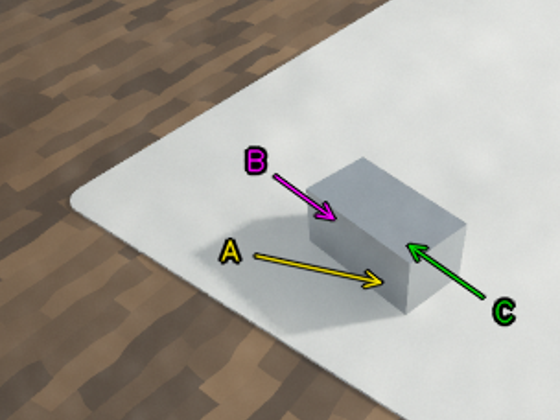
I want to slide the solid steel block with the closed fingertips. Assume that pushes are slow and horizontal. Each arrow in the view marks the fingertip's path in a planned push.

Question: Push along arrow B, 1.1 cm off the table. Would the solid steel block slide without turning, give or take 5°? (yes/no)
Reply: no
